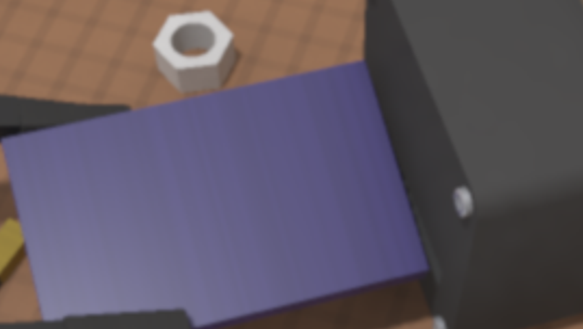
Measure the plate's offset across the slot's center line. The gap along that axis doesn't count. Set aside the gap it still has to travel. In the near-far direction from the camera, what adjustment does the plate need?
Move it farther from the camera.

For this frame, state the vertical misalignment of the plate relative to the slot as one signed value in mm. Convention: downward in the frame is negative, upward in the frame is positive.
+5.0 mm
